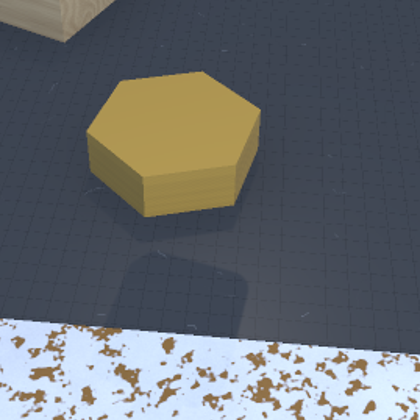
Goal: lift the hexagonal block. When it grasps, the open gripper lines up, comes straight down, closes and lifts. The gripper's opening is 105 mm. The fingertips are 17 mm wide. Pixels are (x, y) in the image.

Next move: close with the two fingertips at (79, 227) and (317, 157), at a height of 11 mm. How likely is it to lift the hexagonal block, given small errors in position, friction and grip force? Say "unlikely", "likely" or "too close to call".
too close to call
